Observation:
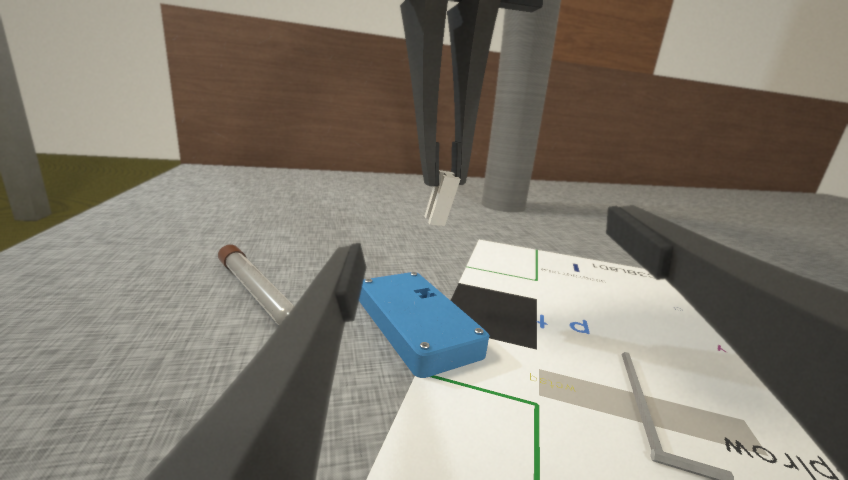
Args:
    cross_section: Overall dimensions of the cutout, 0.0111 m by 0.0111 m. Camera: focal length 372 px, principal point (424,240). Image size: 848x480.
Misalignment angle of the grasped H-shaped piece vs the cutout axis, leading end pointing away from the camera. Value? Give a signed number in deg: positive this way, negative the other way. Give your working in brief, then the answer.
If it were straight, the grasped H-shaped piece would be seen about 73° from end-on
It's seen about 66° from end-on
Its rear end leans 73 - 66 = 7° toward the camera, so its leading end points away from the camera
Answer: 7
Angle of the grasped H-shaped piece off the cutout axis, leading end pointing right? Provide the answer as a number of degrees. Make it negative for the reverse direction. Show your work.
Leading end at (434,221)
20 mm back along its center line: (444,190)
If it were straight, that would be at (438,188)
The difference has a component of 6.4 px right
At about 1.75 px/mm, that's 6.4 / 1.75 = 3.7 mm
Its rear end leans asin(3.7 / 20) = 11° that way, so its leading end points left
Answer: -11
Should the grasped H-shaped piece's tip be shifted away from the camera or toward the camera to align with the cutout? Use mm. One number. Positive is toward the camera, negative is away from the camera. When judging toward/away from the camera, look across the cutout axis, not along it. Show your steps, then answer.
Leading end at (434,221), cutout at (425,293)
Gap along the axis ≈ 45.3 mm
Pushed straight in, it lands at (427,289)
Its miss has a component of 4.0 px away from the camera
Scale that way ≈ 0.74 px/mm
Offset = 4.0 / 0.74 = 5.4 mm
Answer: 5.4
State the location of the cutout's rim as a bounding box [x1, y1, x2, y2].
[413, 287, 436, 298]
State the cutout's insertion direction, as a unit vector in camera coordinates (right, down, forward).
[-0.09, 0.94, 0.34]
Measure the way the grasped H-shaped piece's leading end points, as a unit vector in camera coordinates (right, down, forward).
[-0.26, 0.85, 0.46]
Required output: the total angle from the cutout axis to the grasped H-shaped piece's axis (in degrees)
13°
